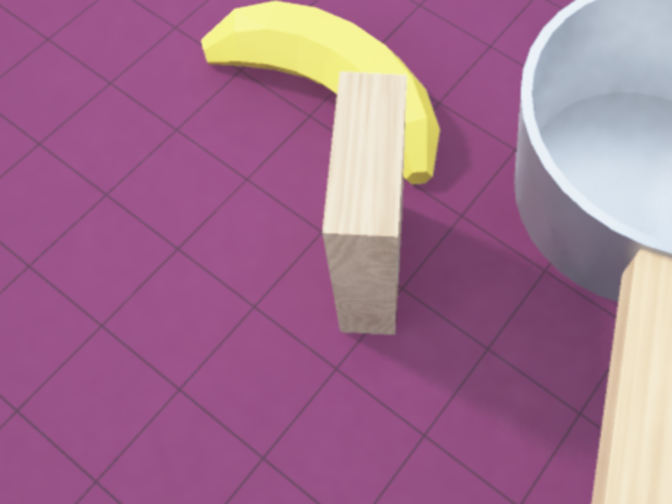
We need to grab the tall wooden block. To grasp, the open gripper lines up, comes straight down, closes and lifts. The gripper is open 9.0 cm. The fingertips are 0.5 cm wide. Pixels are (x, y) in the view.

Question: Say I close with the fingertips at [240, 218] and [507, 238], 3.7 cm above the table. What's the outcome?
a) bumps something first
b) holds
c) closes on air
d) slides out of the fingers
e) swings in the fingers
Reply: b
